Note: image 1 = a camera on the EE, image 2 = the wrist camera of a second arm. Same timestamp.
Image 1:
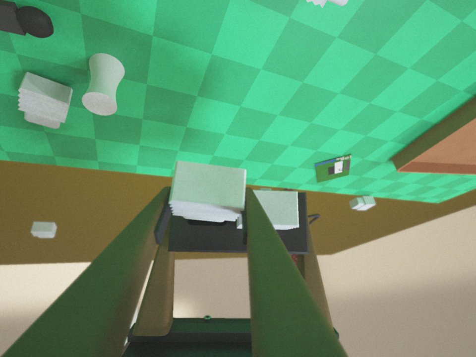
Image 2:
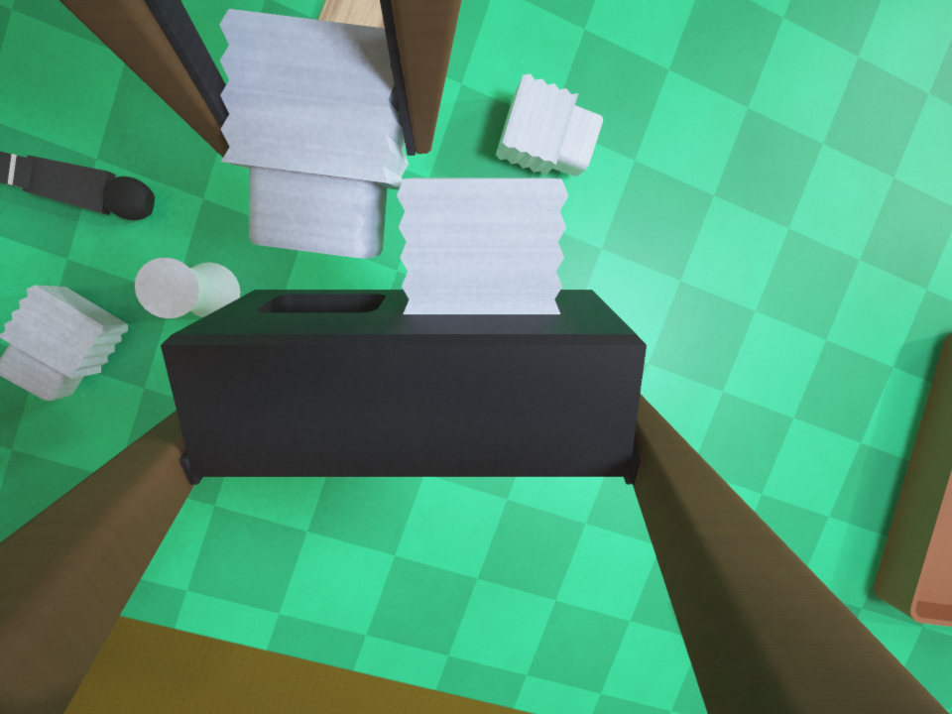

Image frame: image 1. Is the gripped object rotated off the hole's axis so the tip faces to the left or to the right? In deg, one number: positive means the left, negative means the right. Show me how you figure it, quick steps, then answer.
Tip at [205, 206]
30 mm back along its center line: [209, 186]
If it were straight, that would be at [198, 194]
The difference has a component of 10.9 px to the right
At about 2.87 px/mm, that's 10.9 / 2.87 = 3.8 mm
Its back end leans asin(3.8 / 30) = 7° that way, so its tip points to the left
Answer: 7

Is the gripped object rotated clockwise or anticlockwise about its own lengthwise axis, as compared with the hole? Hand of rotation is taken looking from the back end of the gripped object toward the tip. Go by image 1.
clockwise

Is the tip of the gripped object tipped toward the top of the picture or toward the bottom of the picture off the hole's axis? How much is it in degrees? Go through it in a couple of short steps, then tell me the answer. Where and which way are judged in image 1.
Tip at [205, 206]
30 mm back along its center line: [209, 186]
If it were straight, that would be at [198, 194]
The difference has a component of 8.4 px toward the top of the picture
At about 2.79 px/mm, that's 8.4 / 2.79 = 3.0 mm
Its back end leans asin(3.0 / 30) = 6° that way, so its tip points toward the bottom of the picture
Answer: 6° down

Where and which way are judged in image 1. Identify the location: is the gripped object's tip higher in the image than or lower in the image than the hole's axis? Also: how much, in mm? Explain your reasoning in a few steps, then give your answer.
Tip at [205, 206], hole at [206, 211]
Gap along the axis ≈ 9.1 mm
Pushed straight in, it lands at [206, 209]
Its miss has a component of 2.5 px toward the top of the picture
Scale that way ≈ 1.99 px/mm
Offset = 2.5 / 1.99 = 1.3 mm
Answer: 1.3 mm higher

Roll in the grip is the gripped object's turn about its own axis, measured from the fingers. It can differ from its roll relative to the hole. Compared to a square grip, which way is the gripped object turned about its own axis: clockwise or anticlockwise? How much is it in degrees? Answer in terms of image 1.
3° clockwise

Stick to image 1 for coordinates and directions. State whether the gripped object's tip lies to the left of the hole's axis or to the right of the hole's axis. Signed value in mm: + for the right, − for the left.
-0.2

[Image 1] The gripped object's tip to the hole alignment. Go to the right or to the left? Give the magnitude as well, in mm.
0.2 mm right
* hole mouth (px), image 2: [324, 302]
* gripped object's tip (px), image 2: [319, 249]
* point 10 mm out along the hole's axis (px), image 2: [317, 245]
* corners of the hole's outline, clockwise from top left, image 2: [250, 312], [280, 293], [388, 293], [374, 312]
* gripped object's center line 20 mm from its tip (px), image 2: [324, 125]
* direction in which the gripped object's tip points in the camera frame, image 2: [-0.12, 0.96, 0.27]
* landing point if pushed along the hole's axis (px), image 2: [324, 300]

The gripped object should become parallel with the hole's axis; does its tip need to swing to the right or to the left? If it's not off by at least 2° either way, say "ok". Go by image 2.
right
